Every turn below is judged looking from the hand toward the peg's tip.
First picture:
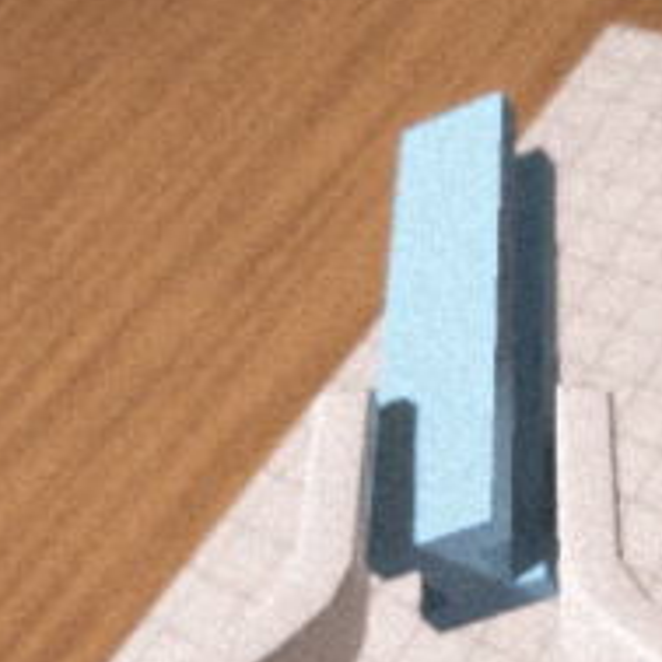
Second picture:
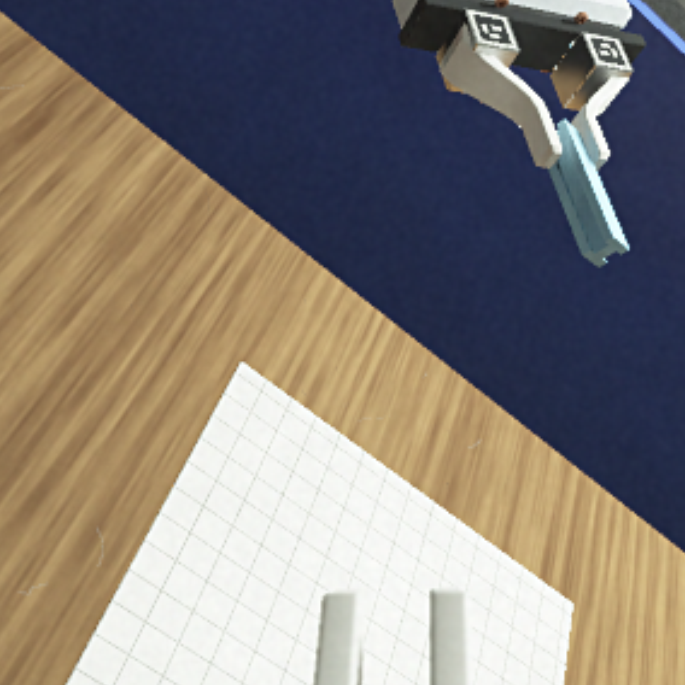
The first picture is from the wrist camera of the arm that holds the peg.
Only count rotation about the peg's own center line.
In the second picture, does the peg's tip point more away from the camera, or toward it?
Toward
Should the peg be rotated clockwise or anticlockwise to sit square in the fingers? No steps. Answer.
Clockwise
